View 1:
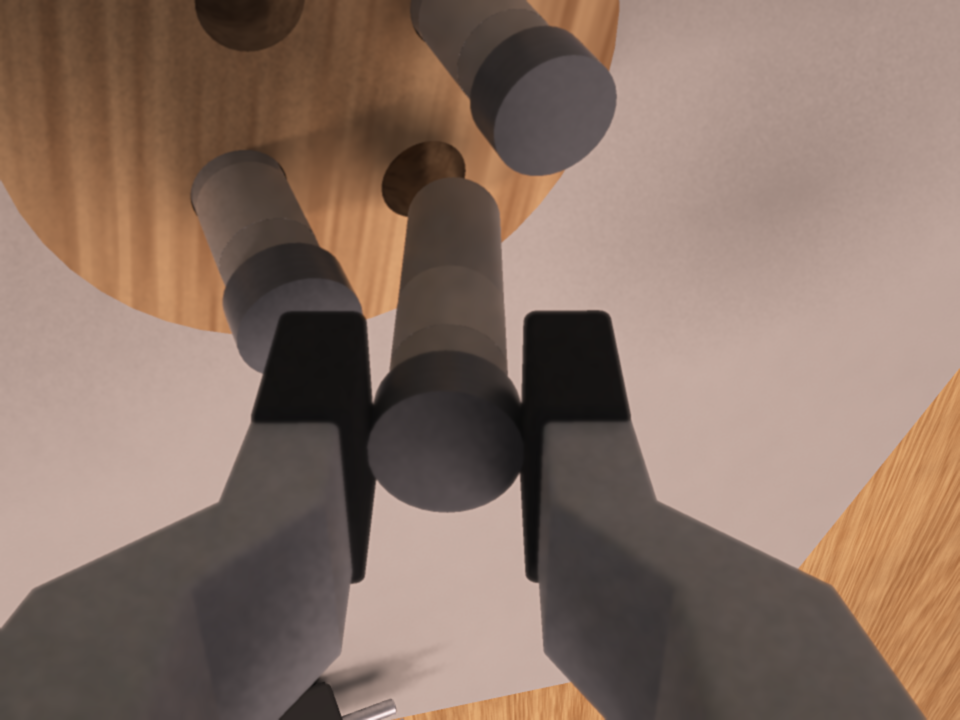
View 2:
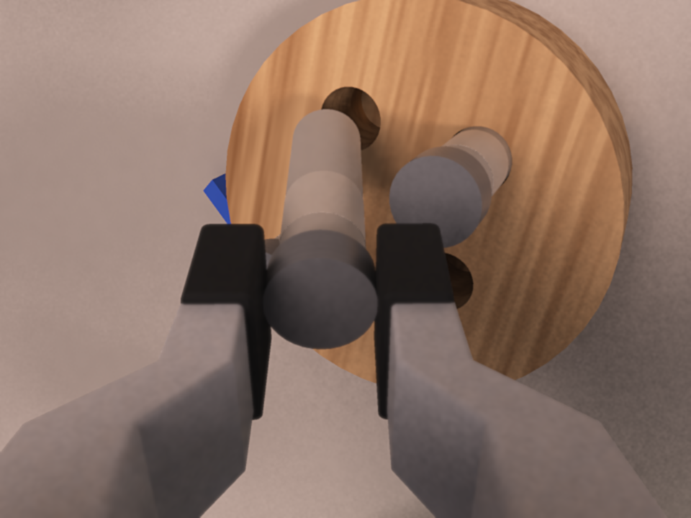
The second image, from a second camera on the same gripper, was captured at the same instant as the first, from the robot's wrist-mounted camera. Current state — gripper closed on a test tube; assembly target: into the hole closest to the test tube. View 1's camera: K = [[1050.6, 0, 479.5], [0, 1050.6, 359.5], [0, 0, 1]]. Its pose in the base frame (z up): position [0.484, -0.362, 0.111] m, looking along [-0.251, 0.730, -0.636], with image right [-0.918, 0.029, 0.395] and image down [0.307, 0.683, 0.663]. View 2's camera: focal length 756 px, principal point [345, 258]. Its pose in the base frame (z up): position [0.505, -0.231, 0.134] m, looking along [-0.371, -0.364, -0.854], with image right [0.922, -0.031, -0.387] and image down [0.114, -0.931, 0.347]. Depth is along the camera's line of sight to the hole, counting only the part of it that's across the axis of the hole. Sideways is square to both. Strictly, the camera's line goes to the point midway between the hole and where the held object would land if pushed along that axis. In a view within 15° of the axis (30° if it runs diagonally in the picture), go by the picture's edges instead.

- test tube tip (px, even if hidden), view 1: [454, 216]
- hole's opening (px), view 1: [424, 180]
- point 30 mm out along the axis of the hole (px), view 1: [503, 301]
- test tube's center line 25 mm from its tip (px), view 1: [451, 305]
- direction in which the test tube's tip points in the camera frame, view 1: [0.00, -0.56, 0.83]
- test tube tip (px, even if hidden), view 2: [326, 138]
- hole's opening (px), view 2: [350, 119]
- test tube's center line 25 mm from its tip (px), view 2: [324, 200]
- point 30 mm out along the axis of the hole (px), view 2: [286, 151]
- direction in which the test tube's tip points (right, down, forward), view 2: [0.00, -0.56, 0.83]
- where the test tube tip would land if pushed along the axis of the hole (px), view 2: [349, 126]
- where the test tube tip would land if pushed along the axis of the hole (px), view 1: [424, 171]
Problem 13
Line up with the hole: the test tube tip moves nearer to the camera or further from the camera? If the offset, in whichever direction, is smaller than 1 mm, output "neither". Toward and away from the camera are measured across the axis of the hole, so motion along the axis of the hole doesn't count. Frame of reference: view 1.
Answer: further
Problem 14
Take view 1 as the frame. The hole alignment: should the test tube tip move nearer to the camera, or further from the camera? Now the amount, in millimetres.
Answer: 1.4 mm further
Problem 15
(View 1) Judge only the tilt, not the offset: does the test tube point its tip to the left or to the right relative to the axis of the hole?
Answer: right
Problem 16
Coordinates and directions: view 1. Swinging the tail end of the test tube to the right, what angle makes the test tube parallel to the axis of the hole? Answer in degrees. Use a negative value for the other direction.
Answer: 15
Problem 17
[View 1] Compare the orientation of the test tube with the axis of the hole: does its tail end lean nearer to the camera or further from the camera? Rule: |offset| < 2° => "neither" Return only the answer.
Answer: nearer
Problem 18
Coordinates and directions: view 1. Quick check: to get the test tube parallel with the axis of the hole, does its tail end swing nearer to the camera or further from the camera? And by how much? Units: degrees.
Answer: 21° further
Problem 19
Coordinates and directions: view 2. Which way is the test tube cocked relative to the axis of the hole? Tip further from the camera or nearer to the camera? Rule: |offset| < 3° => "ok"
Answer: further
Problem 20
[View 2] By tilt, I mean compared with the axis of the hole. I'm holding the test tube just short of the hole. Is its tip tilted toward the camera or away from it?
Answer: Away from the camera.
